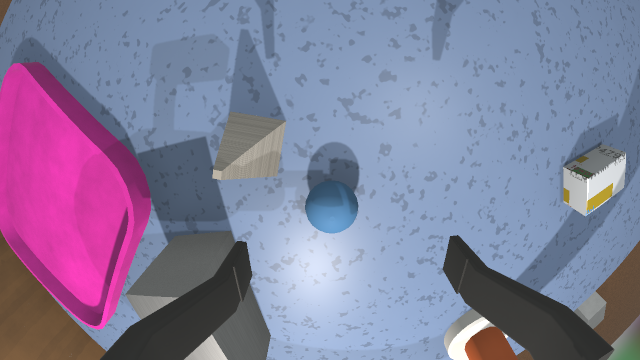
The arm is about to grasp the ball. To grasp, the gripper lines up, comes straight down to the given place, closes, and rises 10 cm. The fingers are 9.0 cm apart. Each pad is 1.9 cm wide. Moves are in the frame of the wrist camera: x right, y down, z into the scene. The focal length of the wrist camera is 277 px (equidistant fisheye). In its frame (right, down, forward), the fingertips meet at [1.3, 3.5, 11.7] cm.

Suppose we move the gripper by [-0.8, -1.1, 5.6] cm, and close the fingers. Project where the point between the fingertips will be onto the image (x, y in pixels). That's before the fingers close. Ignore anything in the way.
[329, 217]

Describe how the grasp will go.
The fingers miss it, and close on air.

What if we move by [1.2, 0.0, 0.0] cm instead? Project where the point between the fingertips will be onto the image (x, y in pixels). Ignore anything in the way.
[377, 258]

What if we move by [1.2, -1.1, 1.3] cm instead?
[372, 229]
